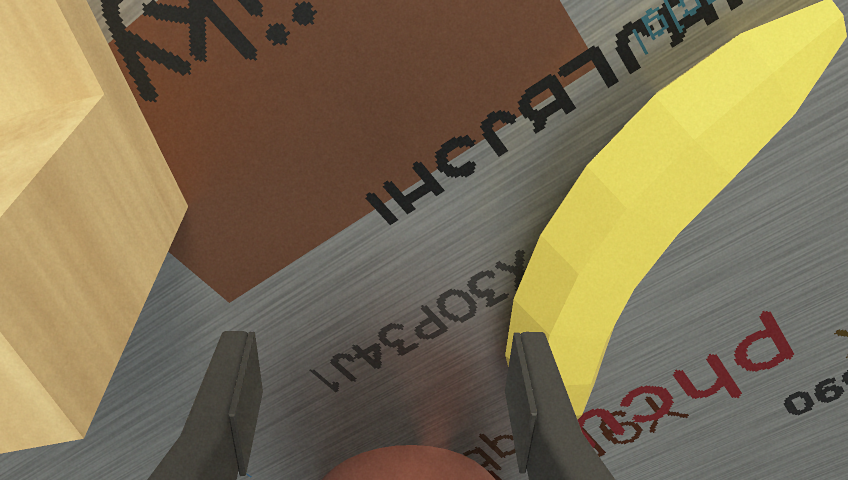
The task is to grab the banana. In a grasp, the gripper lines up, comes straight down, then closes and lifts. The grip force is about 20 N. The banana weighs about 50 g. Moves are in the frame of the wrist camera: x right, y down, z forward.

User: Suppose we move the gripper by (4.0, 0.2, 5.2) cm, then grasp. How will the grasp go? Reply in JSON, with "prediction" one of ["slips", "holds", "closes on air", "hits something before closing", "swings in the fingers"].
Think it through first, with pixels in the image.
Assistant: Open fingertips: (451, 334) and (630, 335)
Their height above the table: 0.5 cm
Way in: clear.
The fingers overlap it by 1.9 cm from their tips.
Width at the pads: 2.7 cm
Once gripped, the pads press on it head-on.
Weight: about 50 g
Center of mass: (613, 253), 3.4 cm horizontally from the middle of where it's gripped
The pads can hold that.
Answer: {"prediction": "holds"}
